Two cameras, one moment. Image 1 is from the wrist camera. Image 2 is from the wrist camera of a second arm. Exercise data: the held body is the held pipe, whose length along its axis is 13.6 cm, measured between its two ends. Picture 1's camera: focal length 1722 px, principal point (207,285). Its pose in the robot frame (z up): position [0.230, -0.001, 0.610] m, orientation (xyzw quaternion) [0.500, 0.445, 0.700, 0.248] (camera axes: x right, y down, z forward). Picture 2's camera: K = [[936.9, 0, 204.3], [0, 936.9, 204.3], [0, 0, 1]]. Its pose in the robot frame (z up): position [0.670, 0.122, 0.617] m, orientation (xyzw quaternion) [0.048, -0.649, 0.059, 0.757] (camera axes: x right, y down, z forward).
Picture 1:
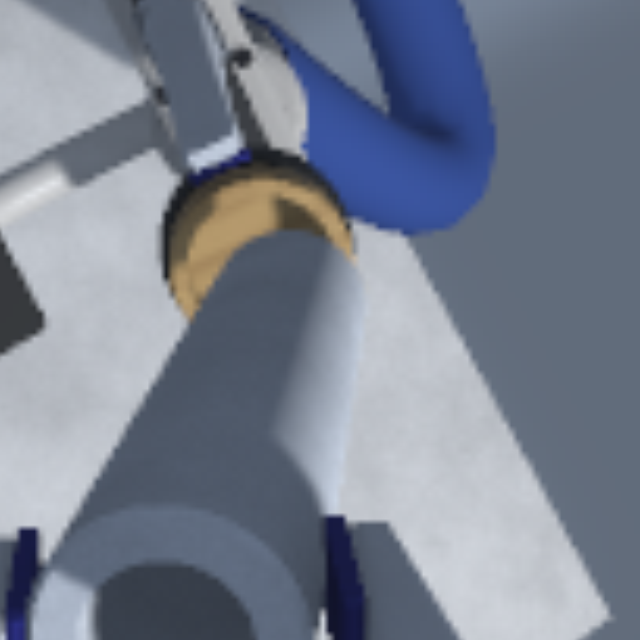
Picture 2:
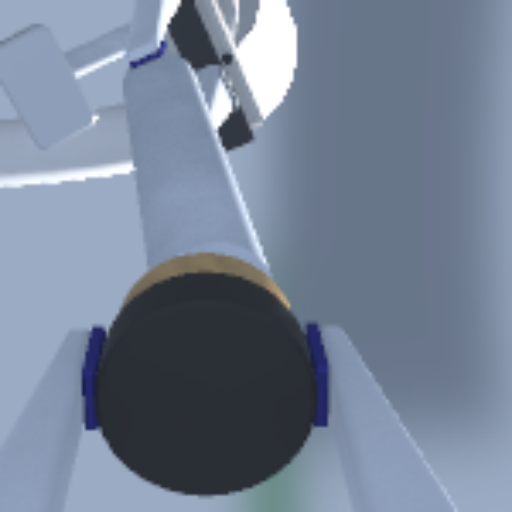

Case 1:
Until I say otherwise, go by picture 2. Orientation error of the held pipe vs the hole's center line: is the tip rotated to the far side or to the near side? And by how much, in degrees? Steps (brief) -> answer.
Tip at (213,296)
50 mm back along its center line: (187,194)
If it were straight, that would be at (210,214)
The difference has a component of 21.4 px to the near side
At about 3.74 px/mm, that's 21.4 / 3.74 = 5.7 mm
Its back end leans asin(5.7 / 50) = 7° that way, so its tip points to the far side
Answer: 7 degrees to the far side
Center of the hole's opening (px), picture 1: (261,268)
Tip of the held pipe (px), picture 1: (289,305)
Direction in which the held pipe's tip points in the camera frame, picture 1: [0.12, -0.20, 0.97]
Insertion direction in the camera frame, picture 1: [-0.03, -0.26, 0.97]
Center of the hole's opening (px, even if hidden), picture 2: (205,334)
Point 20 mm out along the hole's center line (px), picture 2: (204,288)
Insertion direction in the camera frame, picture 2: [0.01, 0.33, -0.95]
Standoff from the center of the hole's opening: 21.9 mm
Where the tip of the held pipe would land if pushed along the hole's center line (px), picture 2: (215,346)
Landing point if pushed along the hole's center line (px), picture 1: (279,271)
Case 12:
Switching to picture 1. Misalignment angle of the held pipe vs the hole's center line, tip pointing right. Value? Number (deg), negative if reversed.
+8
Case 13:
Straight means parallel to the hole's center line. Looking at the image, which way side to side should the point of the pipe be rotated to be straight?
Left
